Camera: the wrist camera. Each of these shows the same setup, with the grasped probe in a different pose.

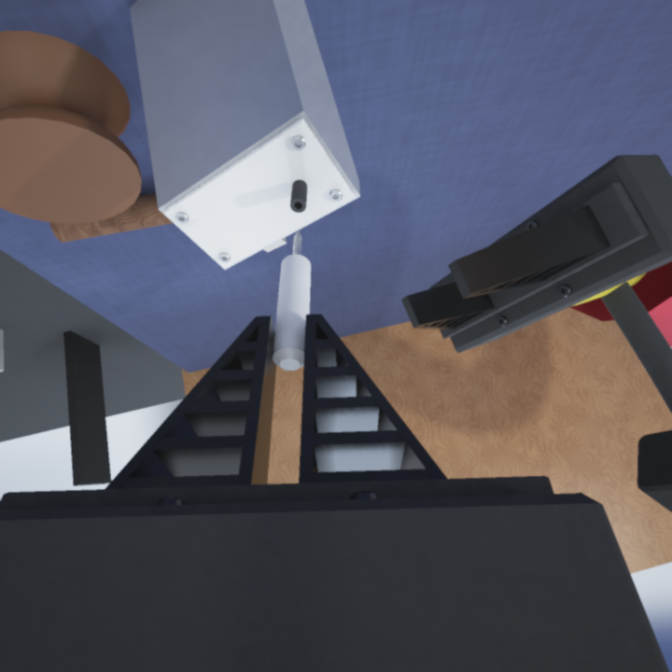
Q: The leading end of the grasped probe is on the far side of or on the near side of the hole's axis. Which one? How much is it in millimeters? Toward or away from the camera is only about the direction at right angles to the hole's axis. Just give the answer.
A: 3.3 mm to the far side
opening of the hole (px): x=298, y=205
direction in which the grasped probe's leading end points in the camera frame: [-0.02, -0.77, 0.64]

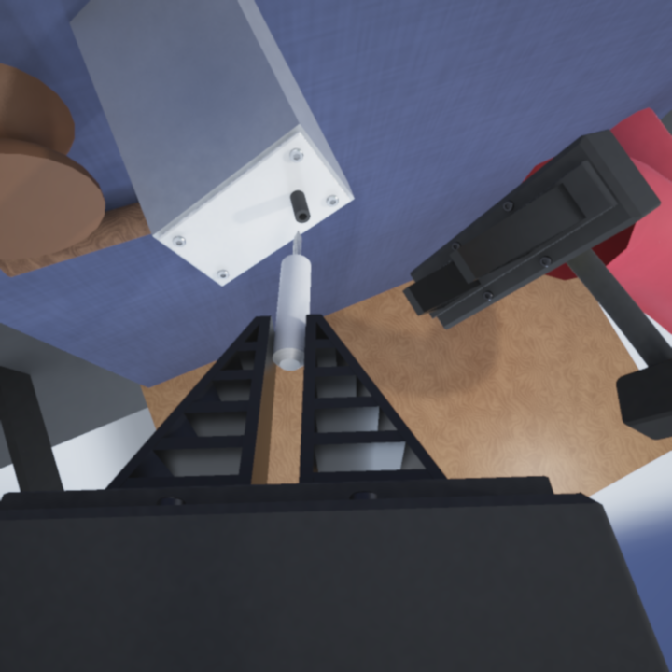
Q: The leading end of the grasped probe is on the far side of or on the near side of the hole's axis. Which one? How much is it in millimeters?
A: 1.7 mm to the near side
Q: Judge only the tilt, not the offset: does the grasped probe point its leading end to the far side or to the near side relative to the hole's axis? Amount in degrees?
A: 3.8 deg to the far side
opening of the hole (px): x=302, y=216
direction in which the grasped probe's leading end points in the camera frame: [-0.02, -0.77, 0.64]

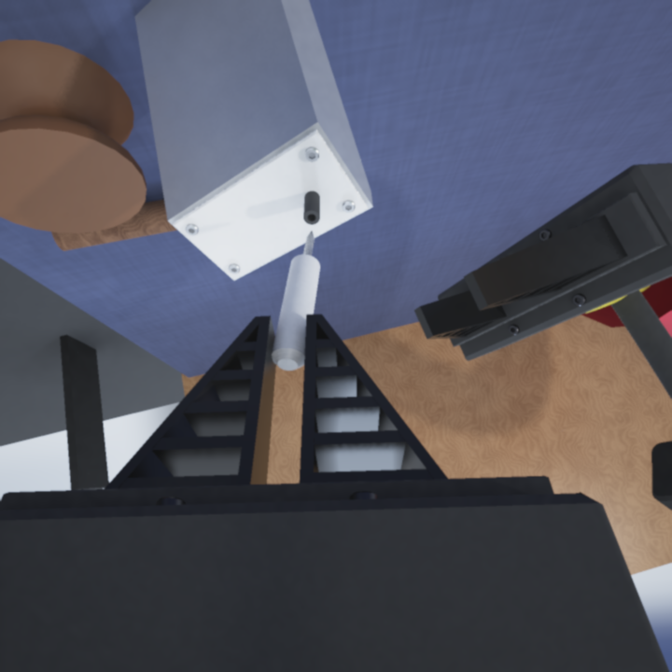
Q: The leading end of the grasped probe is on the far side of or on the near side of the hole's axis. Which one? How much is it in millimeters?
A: 1.8 mm to the far side
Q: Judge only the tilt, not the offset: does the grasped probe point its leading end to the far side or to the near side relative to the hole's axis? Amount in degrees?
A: 0.6 deg to the near side
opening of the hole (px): x=311, y=217
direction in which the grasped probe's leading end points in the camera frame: [0.08, -0.77, 0.63]
